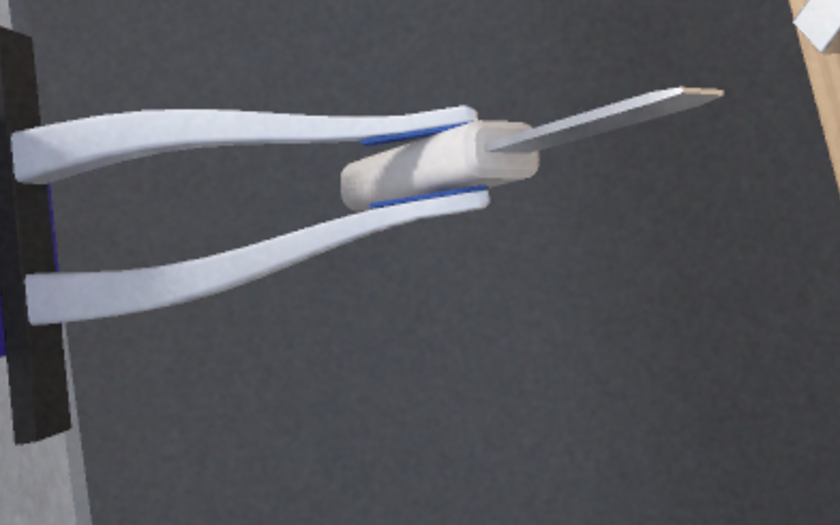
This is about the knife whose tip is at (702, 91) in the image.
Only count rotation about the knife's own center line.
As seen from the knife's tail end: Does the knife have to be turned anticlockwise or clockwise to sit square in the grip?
clockwise

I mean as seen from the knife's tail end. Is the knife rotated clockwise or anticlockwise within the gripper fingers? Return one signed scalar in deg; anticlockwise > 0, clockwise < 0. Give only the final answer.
6

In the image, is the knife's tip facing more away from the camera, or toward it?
toward

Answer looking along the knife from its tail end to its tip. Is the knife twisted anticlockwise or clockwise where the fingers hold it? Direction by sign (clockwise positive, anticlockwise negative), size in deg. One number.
-6
